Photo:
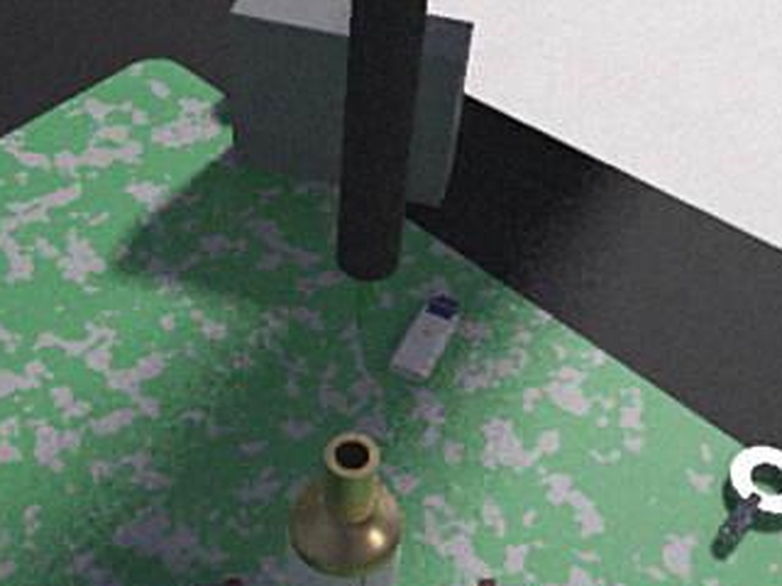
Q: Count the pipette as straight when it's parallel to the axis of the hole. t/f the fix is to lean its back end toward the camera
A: true

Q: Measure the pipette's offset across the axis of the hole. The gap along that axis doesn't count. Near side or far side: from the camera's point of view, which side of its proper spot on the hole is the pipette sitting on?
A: Far side

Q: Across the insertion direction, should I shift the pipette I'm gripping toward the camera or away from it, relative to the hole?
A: I should shift it toward the camera.
